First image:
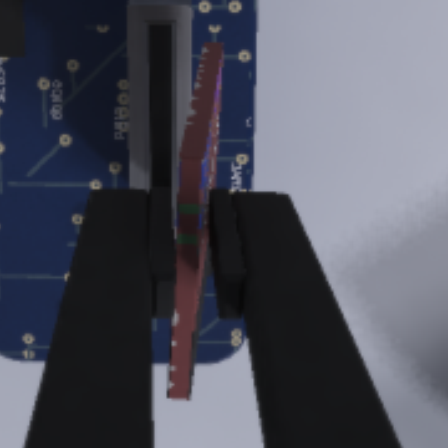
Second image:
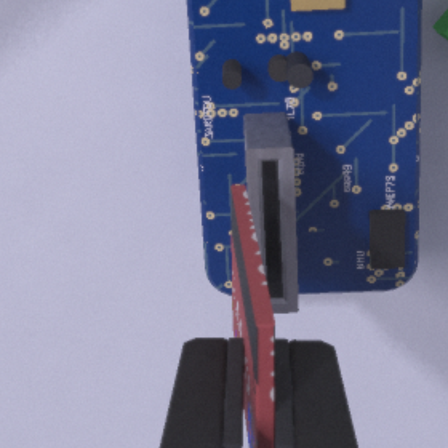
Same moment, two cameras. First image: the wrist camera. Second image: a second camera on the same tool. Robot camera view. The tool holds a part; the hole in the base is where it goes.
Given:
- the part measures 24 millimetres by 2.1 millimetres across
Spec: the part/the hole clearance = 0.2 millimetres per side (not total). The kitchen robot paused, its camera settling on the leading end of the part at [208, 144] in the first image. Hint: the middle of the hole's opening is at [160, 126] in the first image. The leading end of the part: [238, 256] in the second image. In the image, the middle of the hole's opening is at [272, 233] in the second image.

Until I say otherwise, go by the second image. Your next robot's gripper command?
Tilt the part's tail end 5 degrees to the left, pivoting on its leading end. Turn it 2 degrees anticlockwise, as seen from its tail end. Move the part 5.5 mm to the right. Then guide it straight in.
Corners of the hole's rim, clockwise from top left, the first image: [148, 25], [171, 25], [171, 221], [149, 221]
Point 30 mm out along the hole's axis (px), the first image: [153, 245]
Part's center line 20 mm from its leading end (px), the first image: [195, 224]
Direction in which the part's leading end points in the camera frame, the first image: [0.13, -0.29, 0.95]
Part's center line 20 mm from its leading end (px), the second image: [253, 346]
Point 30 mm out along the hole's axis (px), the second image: [286, 368]
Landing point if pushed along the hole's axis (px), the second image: [238, 235]
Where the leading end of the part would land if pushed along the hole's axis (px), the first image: [207, 125]
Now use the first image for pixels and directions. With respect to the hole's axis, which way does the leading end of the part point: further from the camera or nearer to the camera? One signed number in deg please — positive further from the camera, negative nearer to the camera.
0
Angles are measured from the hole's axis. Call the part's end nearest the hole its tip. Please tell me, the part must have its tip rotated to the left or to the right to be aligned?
To the left.
